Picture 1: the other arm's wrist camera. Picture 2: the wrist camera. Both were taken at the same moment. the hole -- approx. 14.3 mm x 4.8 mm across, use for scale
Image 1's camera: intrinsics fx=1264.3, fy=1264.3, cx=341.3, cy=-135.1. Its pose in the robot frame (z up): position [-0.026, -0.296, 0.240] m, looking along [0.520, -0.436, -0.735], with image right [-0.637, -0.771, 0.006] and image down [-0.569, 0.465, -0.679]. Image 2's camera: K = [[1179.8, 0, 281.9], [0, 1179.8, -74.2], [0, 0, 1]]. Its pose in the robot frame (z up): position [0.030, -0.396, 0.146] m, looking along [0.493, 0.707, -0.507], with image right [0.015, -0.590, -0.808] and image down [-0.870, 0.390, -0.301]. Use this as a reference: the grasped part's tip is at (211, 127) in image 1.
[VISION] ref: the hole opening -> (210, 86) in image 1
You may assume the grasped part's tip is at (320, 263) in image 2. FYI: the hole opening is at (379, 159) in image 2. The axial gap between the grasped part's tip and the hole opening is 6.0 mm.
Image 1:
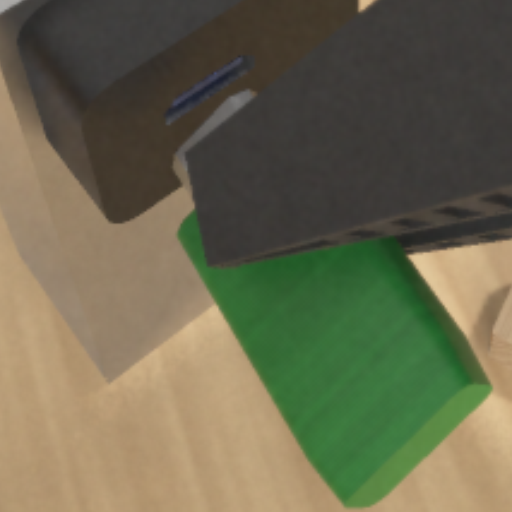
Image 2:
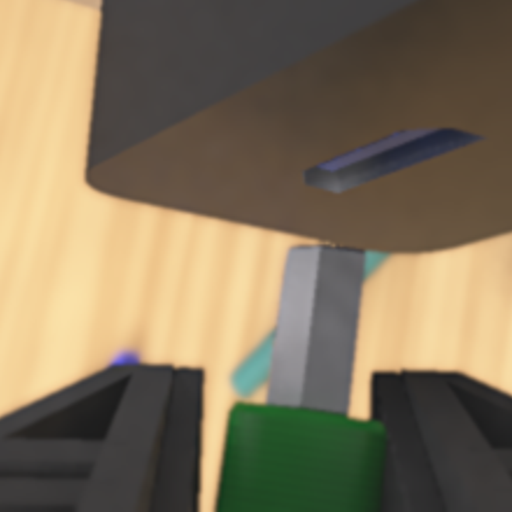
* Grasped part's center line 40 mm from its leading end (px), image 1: (386, 396)
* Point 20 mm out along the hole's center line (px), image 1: (305, 194)
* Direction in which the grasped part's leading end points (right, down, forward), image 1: [-0.53, -0.59, 0.61]
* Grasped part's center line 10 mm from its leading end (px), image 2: (299, 436)
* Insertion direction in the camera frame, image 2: [0.02, -0.87, 0.49]
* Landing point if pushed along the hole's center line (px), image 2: (320, 170)
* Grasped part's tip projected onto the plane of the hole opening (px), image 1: (183, 96)
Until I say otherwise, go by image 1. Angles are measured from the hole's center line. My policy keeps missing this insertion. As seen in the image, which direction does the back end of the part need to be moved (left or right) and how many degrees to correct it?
Right, 6 degrees
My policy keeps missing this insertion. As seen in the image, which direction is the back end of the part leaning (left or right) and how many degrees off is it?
Left, 6 degrees
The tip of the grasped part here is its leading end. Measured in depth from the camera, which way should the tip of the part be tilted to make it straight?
Toward the camera
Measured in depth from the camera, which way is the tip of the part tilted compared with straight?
Away from the camera
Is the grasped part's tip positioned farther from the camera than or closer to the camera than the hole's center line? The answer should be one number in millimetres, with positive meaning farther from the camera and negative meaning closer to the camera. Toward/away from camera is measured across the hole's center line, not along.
-2.7
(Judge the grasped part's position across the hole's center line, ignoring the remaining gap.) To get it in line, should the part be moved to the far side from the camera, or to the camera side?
To the far side from the camera, 2.7 mm.
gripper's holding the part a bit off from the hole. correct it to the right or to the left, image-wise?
to the right
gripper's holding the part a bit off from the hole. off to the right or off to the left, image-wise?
to the left
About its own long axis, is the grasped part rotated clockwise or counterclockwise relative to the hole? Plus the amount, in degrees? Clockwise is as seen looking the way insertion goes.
Counterclockwise, 34 deg
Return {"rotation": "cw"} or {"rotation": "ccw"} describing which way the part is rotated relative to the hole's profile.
{"rotation": "ccw"}
